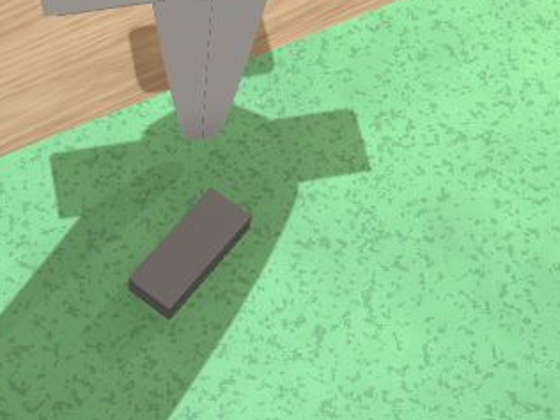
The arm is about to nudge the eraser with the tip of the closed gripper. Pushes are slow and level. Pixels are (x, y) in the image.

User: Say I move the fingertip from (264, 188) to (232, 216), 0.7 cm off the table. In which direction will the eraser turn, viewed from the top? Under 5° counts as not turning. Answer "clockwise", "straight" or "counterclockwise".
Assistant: straight
